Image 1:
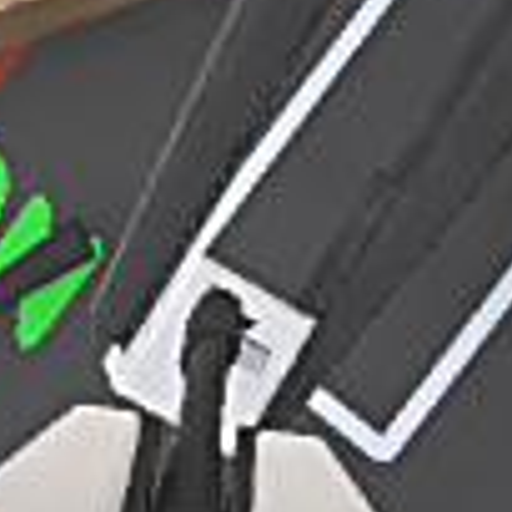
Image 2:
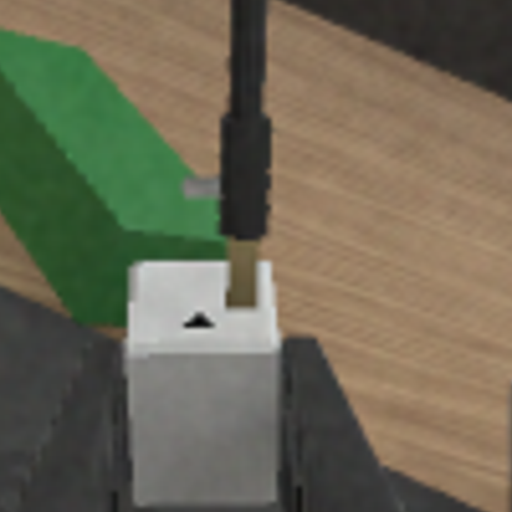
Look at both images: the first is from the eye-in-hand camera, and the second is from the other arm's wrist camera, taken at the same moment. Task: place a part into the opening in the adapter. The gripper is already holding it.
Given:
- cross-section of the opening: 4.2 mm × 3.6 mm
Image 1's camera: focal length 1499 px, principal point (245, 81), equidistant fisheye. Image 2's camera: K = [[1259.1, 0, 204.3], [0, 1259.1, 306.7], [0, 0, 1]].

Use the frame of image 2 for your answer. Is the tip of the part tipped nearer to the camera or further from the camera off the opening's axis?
nearer
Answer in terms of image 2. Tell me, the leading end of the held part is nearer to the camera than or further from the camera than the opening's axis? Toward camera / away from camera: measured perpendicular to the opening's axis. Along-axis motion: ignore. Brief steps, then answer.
Tip at (241, 306), opening at (198, 322)
Gap along the axis ≈ 3.2 mm
Pushed straight in, it lands at (241, 329)
Its miss has a component of 8.0 px nearer to the camera
Scale that way ≈ 4.71 px/mm
Offset = 8.0 / 4.71 = 1.7 mm
Final answer: nearer
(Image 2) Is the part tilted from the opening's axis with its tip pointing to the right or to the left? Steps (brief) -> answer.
Tip at (241, 306)
30 mm back along its center line: (248, 40)
If it were straight, that would be at (241, 59)
The difference has a component of 8.9 px to the right
At about 9.49 px/mm, that's 8.9 / 9.49 = 0.9 mm
Its tail end leans asin(0.9 / 30) = 2° that way, so its tip points to the left
Final answer: left
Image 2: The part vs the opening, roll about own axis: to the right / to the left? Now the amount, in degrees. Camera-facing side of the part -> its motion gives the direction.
Can't tell exactly from this view: somewhere between 32° left and 9° right. I'd look again from closer, or from another side.
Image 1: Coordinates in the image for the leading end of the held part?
(218, 294)
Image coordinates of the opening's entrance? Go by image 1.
(240, 323)
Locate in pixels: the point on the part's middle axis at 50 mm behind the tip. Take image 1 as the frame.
(192, 473)
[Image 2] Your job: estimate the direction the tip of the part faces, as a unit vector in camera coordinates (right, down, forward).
[-0.02, 0.96, 0.27]
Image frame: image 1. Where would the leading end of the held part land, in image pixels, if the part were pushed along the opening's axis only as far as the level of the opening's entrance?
(214, 291)
